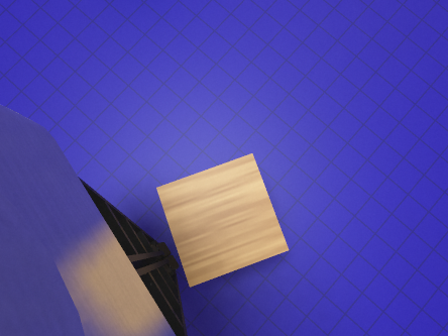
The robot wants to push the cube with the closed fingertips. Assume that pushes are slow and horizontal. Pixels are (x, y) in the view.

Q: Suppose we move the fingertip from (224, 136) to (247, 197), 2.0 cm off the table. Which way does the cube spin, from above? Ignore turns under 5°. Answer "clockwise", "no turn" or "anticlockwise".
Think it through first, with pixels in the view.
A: In the view, it goes mostly down.
The center of mass is at (223, 219).
The push's line passes right of the center of mass.
Pushing down, right of the center of mass, turns it clockwise.
Answer: clockwise
